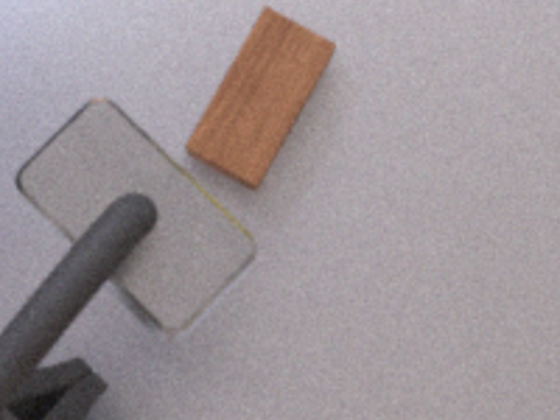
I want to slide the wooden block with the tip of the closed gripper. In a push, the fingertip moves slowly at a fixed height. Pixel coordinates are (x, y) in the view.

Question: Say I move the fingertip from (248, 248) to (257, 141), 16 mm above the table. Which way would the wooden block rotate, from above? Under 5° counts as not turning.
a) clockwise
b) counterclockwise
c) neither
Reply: c
